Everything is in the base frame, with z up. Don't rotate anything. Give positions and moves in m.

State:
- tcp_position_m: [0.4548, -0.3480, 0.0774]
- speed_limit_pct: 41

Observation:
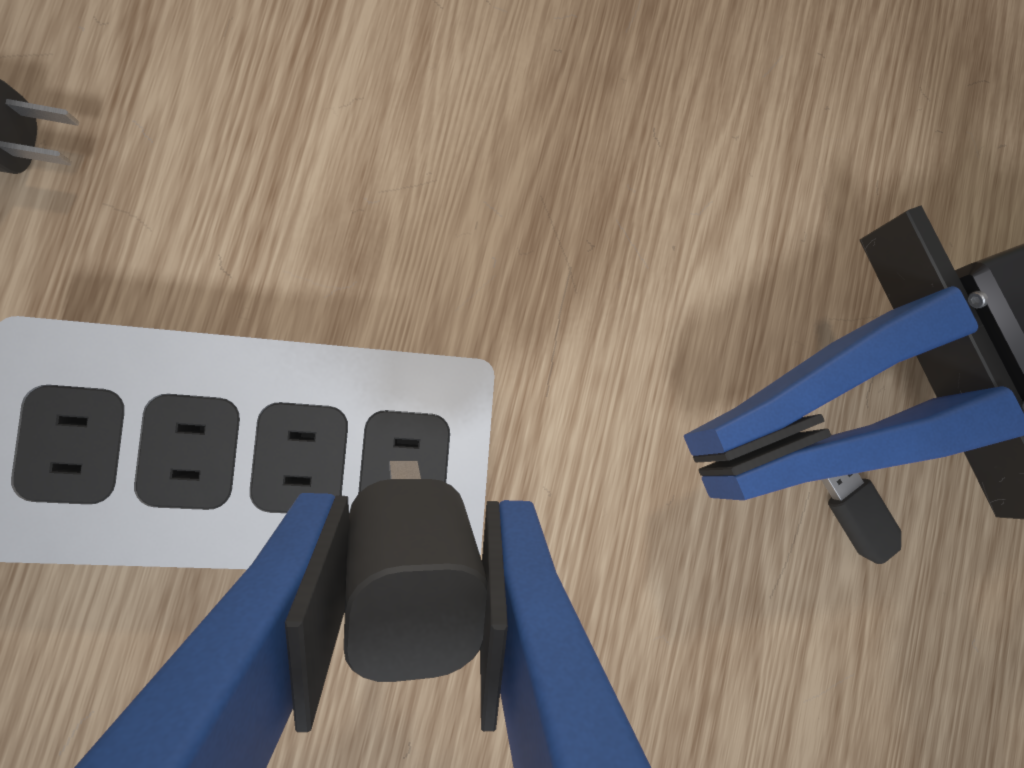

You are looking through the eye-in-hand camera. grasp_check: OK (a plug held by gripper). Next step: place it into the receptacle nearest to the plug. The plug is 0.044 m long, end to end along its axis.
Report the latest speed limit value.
41%
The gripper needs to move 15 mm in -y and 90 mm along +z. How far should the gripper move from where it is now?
[0.0000, -0.0150, 0.0900]
